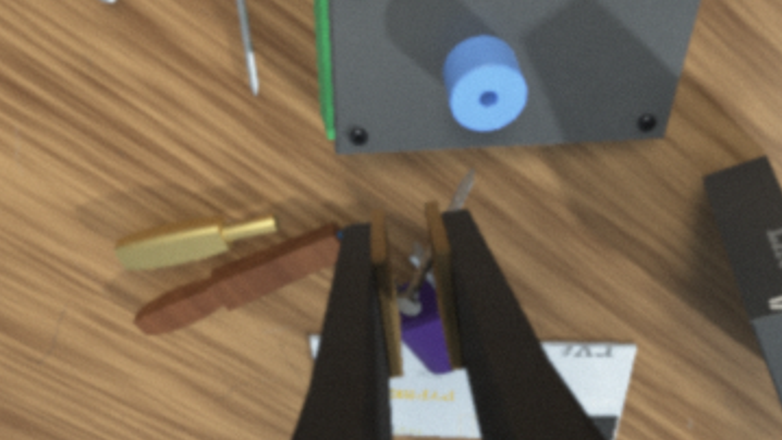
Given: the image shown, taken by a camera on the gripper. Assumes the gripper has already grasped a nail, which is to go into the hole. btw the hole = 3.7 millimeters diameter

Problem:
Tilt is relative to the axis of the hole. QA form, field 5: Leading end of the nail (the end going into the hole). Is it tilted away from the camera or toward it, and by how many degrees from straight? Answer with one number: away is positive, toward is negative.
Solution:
-5°
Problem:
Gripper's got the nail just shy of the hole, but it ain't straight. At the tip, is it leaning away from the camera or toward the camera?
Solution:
Toward
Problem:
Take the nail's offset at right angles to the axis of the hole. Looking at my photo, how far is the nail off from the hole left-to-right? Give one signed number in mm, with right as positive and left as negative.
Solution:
-6.0 mm
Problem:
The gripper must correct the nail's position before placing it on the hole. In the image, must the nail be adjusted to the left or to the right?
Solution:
To the right
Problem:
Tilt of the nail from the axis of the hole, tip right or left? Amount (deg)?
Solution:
Right, 31°
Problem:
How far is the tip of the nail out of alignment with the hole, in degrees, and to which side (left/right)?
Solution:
31 degrees, right
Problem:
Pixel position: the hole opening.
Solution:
[488, 99]
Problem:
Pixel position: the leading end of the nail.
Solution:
[474, 167]
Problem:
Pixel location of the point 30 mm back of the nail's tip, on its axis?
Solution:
[409, 297]
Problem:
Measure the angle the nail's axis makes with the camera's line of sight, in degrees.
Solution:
52°
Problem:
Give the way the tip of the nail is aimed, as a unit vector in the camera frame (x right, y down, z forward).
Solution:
[0.43, -0.77, 0.48]
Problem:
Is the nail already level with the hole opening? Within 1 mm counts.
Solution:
No
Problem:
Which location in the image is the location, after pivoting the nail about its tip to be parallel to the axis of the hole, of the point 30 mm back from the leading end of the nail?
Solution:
[502, 282]
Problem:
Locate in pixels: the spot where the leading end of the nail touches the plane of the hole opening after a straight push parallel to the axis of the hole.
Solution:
[457, 101]
